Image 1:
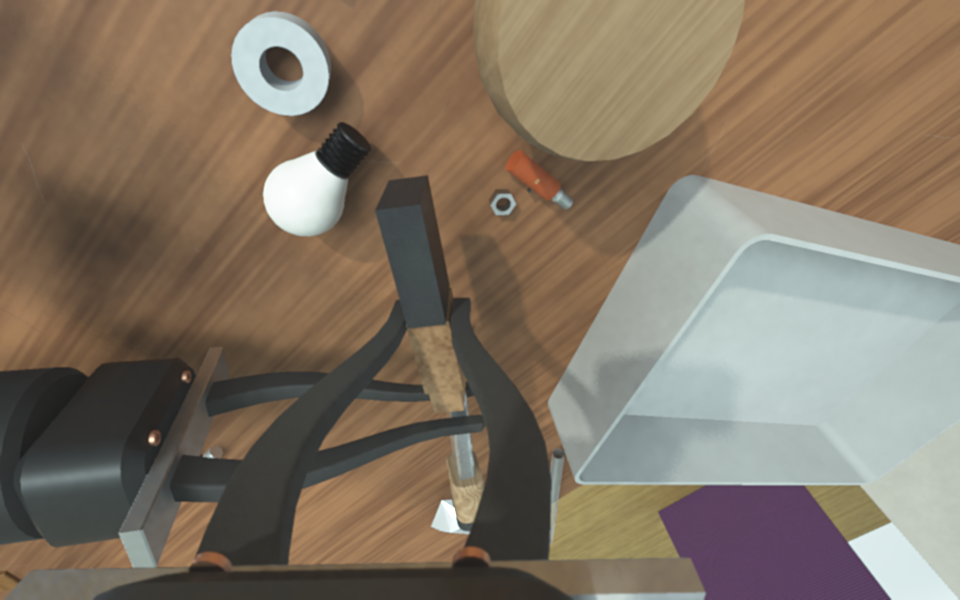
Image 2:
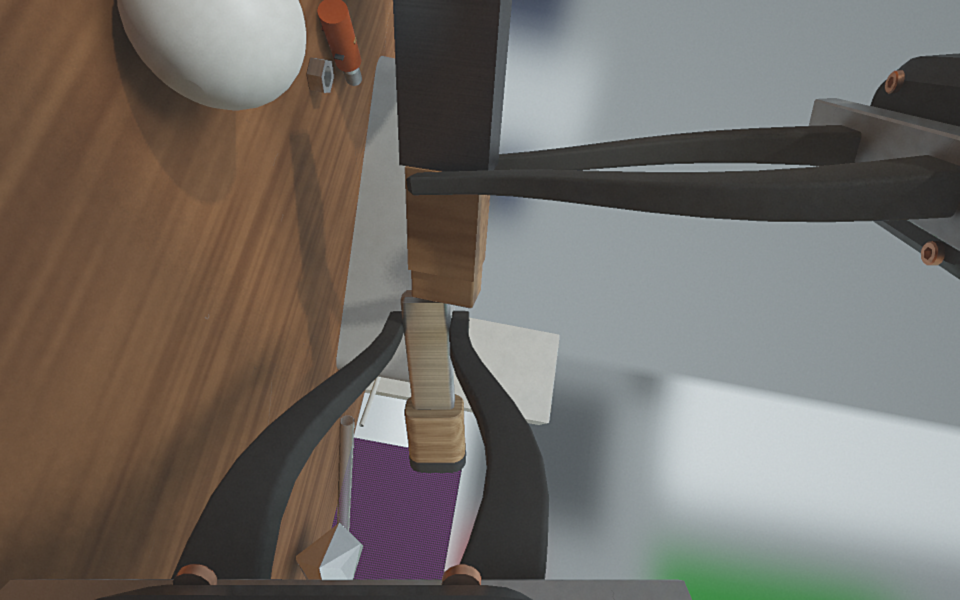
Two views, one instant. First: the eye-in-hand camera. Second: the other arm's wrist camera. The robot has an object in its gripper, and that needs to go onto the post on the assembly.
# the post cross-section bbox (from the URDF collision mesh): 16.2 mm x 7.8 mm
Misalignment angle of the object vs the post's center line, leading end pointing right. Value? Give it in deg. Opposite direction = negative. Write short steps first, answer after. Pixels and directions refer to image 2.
Leading end at (446, 293)
50 mm back along its center line: (450, 138)
If it were straight, that would be at (438, 134)
The difference has a component of 11.5 px right
At about 3.7 px/mm, that's 11.5 / 3.7 = 3.1 mm
Its rear end leans asin(3.1 / 50) = 4° that way, so its leading end points left
So: -4

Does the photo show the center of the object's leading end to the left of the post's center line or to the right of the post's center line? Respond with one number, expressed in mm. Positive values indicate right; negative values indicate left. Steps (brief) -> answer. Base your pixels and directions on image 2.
Leading end at (446, 293), post at (424, 293)
Gap along the axis ≈ 1.3 mm
Pushed straight on, it lands at (447, 296)
Its miss has a component of 21.9 px right
Scale that way ≈ 3.02 px/mm
Offset = 21.9 / 3.02 = 7.3 mm
So: 7.3

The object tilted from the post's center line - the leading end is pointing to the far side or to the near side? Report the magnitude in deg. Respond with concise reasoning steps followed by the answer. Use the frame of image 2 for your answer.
If it were straight, the object would be seen about 60° from end-on
It's seen about 55° from end-on
Its rear end leans 60 - 55 = 5° to the near side, so its leading end points to the far side
So: 5 degrees to the far side

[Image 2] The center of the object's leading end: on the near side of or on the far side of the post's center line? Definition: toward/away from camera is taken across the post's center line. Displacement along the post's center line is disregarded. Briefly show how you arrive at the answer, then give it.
Image 2: leading end at (446, 293), post at (424, 293)
Image 1: leading end at (450, 393), post at (453, 382)
Let g be the gap along the axis, d the offset away from image 2's camera, and s the offset to the right in image 2
s ≈ 7.2 mm
In image 2 it looks -0.6 mm out along the axis: 0.87 g + 0.49 d - 0.01 s = -0.6
In image 1 it looks -1.7 mm across the axis (right is positive): 0.97 d + 0.23 s = -1.7
Solving: g = 1.3 mm, d = -3.5 mm
So: near side

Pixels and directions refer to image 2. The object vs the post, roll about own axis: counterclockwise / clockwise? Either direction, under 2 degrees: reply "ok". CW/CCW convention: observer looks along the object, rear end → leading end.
clockwise
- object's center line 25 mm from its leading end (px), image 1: (439, 345)
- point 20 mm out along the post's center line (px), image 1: (448, 343)
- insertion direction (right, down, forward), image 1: [0.07, 0.87, 0.48]
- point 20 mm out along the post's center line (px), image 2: (420, 237)
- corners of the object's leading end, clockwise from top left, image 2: (423, 278), (481, 289), (472, 309), (410, 297)
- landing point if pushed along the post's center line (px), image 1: (450, 395)

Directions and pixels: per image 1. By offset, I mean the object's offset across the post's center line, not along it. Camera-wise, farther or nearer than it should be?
Nearer

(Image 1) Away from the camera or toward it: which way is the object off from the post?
toward

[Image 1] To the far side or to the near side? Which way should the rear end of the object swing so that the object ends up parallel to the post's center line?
far side
